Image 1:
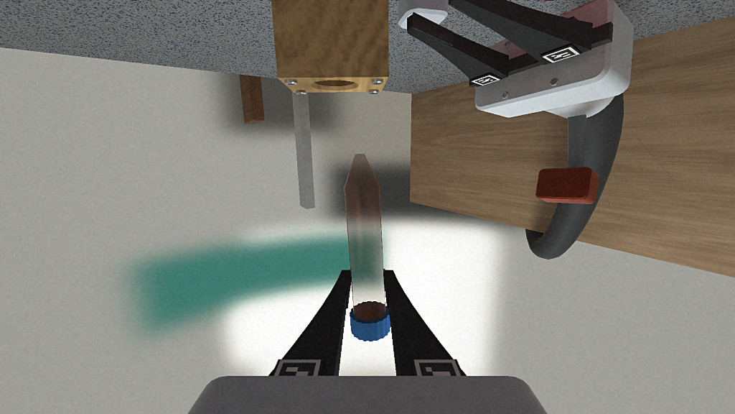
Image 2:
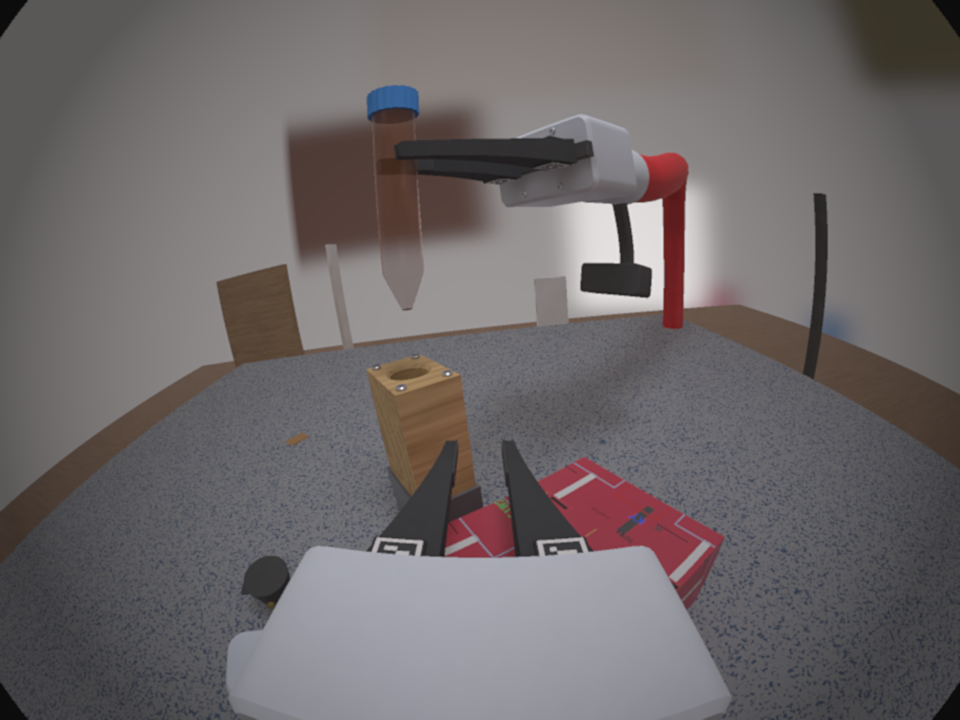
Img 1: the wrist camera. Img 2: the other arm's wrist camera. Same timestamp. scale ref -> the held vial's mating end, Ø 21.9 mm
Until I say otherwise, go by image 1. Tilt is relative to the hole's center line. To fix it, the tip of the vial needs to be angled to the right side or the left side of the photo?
It needs to be angled to the right side.
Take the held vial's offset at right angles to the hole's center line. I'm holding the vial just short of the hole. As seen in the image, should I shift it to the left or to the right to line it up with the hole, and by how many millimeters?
To the left, 13.3 mm
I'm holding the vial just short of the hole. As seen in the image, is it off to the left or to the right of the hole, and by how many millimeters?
To the right, 13.3 mm
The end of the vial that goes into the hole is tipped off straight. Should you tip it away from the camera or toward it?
toward
